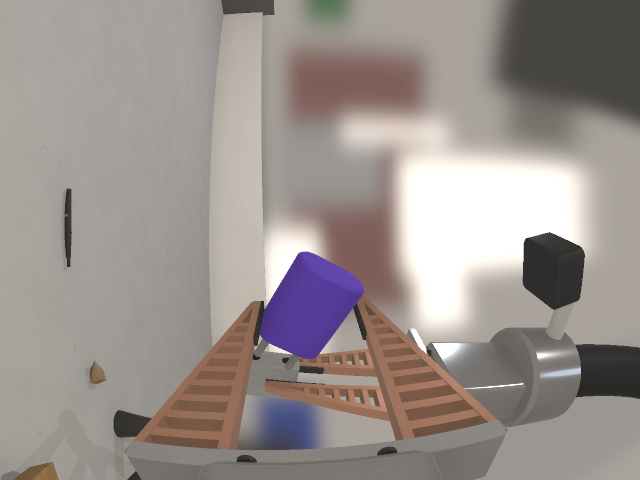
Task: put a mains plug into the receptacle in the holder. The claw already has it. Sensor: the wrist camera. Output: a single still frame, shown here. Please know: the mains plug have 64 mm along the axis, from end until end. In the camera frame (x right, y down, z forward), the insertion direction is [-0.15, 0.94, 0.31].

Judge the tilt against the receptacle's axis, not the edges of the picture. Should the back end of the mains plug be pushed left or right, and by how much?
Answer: Left, 21.4°
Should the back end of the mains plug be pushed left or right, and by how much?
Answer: Left, 21.4°
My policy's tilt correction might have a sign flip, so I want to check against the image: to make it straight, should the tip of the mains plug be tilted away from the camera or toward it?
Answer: The tip should be tilted toward the camera.
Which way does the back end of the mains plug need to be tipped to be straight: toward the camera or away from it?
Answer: The back end needs to be tipped away from the camera.
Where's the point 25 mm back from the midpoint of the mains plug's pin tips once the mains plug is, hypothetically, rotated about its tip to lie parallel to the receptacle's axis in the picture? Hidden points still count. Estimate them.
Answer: (276,324)
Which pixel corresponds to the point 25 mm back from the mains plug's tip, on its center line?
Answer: (293,329)
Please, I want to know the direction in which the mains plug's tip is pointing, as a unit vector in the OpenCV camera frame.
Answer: [-0.50, 0.82, 0.29]
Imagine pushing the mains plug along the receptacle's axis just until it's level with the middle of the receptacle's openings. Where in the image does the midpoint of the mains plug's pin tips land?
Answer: (271,368)
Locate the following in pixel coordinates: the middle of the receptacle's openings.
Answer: (271,358)
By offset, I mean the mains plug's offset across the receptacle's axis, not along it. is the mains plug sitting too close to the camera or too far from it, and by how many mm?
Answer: too close to the camera, 9.6 mm
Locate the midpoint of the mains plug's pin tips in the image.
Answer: (272,361)
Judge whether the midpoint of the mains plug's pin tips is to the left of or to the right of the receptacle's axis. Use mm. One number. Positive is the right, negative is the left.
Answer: 0.8
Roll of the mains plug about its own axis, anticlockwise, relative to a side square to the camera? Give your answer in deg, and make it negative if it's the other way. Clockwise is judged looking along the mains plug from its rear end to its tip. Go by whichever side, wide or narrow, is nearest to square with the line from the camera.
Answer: 17.2
